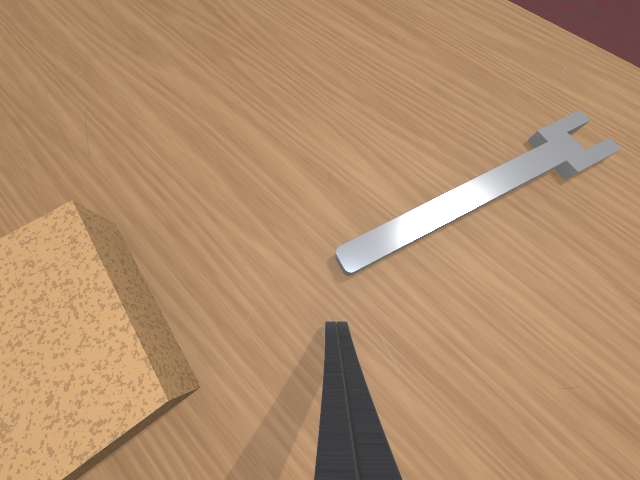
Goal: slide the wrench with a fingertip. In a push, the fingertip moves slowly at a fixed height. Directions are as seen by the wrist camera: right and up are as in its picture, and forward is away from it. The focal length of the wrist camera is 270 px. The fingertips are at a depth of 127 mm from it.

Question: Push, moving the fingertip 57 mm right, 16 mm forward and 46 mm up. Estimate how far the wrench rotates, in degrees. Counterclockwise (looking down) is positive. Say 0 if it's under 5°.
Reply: 0

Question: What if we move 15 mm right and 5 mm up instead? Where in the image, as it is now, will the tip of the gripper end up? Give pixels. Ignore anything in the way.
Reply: (367, 316)

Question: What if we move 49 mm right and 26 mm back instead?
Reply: (470, 349)
